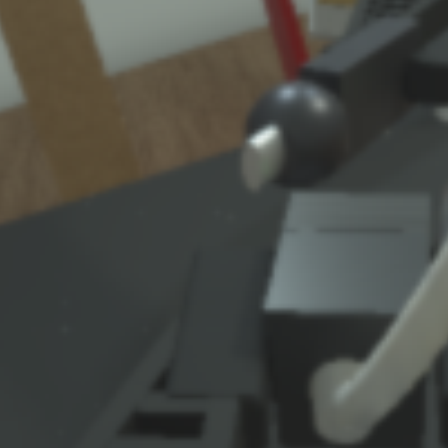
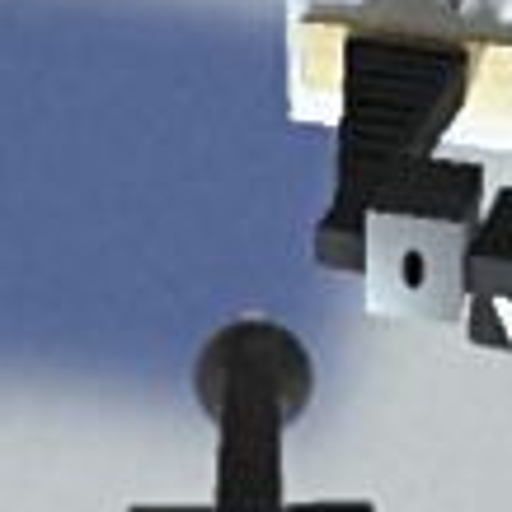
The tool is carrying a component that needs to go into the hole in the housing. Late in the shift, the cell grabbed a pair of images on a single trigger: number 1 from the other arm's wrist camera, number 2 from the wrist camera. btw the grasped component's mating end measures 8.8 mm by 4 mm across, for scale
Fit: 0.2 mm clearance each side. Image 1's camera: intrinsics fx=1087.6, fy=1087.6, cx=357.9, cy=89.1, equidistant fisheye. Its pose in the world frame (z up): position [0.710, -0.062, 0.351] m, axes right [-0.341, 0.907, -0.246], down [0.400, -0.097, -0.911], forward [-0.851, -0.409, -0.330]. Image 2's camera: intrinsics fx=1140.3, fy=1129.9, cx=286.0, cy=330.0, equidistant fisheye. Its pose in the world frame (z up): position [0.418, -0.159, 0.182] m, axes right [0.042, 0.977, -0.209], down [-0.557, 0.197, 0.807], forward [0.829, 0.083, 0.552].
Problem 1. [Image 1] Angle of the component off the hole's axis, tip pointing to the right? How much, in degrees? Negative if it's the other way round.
-21

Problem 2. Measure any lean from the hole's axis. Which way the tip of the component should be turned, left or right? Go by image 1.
It should be turned to the right.
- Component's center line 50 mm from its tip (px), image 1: (374, 80)
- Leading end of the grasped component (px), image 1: (252, 166)

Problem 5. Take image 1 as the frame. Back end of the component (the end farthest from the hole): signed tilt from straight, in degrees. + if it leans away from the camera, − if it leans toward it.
5°
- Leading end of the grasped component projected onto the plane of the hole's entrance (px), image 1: (217, 282)
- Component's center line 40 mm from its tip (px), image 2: (252, 466)
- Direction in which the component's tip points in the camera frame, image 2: [-0.02, -0.45, 0.89]

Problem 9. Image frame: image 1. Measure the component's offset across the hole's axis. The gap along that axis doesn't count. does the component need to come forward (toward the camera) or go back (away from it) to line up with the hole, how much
forward, 8.3 mm

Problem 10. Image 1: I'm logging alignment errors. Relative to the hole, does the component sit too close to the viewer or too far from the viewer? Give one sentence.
It sits too far from the viewer.
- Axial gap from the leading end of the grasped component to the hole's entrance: 30.2 mm
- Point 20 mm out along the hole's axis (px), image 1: (373, 183)
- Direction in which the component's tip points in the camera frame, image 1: [-0.40, 0.28, -0.87]
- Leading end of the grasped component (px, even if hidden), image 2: (253, 331)
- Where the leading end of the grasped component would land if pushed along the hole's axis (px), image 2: (307, 238)

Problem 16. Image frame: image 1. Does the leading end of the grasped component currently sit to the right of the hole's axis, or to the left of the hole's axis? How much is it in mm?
Left, 18.7 mm
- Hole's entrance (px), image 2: (413, 269)
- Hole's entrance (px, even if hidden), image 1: (363, 264)
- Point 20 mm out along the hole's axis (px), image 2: (387, 332)
